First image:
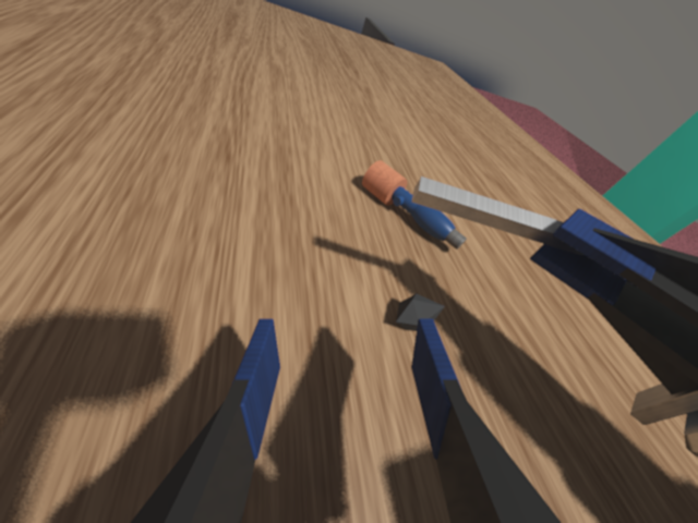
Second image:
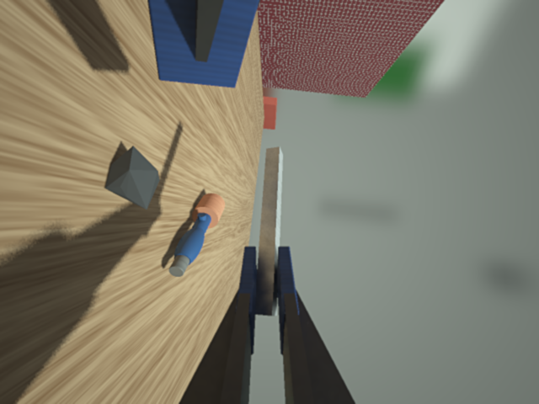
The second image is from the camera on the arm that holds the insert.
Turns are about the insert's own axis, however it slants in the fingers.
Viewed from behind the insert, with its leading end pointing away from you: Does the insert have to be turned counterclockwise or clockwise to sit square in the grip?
clockwise
